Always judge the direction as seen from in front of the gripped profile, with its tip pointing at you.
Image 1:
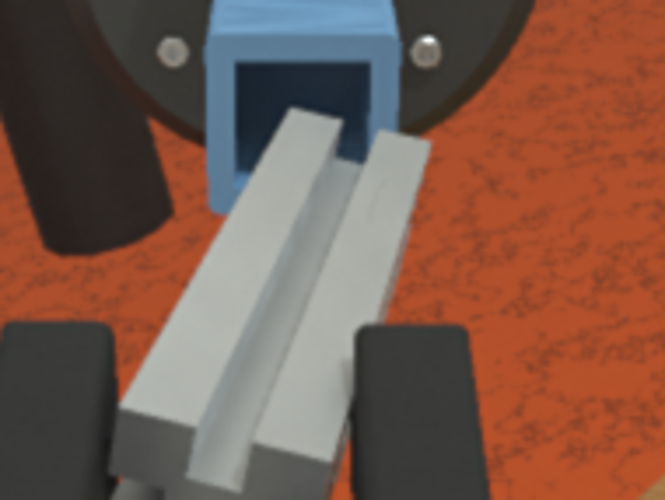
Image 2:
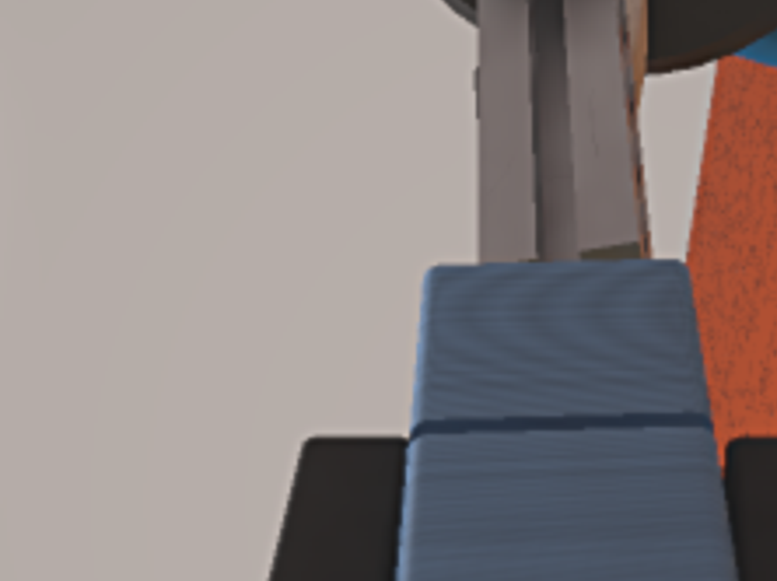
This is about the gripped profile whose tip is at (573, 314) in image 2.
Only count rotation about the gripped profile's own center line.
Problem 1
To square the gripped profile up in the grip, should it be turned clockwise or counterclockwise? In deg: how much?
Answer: 10° clockwise
